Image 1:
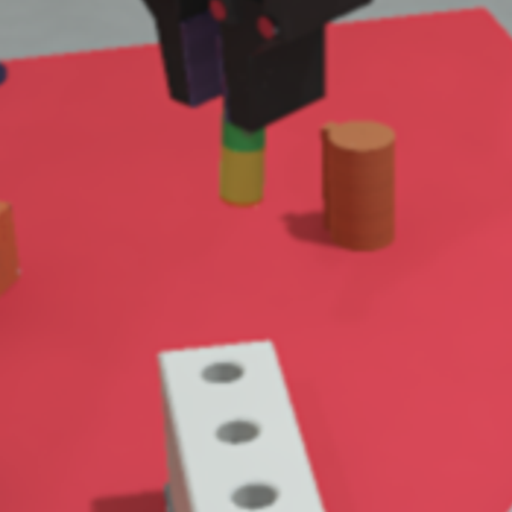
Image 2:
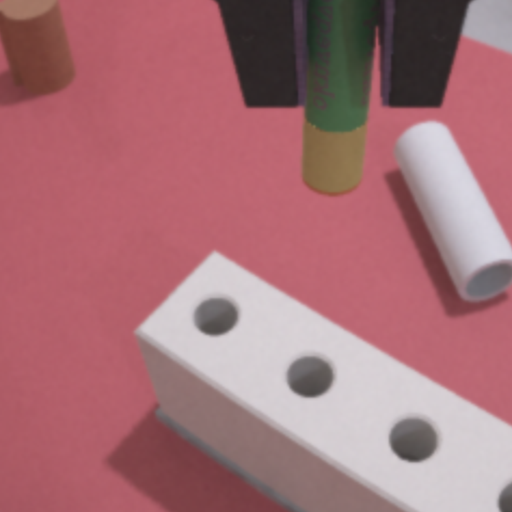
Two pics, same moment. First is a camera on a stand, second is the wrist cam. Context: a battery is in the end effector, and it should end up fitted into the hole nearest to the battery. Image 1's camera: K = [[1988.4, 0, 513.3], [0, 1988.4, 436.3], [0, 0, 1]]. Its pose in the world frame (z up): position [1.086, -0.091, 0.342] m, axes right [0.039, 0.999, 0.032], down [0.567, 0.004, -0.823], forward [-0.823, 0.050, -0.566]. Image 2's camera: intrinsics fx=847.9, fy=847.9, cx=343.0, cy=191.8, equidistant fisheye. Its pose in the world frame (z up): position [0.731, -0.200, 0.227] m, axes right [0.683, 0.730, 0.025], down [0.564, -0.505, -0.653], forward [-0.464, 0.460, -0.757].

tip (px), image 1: (241, 198)
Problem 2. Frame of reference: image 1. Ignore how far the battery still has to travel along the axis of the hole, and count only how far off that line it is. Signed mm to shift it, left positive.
4.1 mm
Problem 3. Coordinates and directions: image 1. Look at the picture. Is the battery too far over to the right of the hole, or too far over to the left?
right
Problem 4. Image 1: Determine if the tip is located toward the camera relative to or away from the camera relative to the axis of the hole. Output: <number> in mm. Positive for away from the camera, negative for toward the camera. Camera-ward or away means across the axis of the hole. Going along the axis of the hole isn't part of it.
-2.0
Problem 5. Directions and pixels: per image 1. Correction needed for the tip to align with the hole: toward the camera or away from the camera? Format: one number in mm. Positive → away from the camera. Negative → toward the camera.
2.0
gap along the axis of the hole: 67.9 mm
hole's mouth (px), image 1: (237, 429)
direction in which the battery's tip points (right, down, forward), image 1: [-0.11, 0.84, 0.53]
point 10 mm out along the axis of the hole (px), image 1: (235, 397)
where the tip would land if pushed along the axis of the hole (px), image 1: (253, 433)
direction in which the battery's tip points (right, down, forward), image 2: [-0.06, 0.71, 0.70]
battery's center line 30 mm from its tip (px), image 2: (341, 31)
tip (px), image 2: (331, 176)
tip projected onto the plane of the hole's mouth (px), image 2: (327, 368)
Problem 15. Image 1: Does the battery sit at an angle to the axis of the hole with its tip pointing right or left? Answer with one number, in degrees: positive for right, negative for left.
-5
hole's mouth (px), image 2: (309, 374)
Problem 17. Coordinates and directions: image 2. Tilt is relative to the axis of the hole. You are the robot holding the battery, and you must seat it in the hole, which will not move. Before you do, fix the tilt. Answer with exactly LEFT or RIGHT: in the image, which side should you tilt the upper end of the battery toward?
LEFT
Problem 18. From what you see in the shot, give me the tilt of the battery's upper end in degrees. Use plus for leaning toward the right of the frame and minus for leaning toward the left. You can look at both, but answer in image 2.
2°
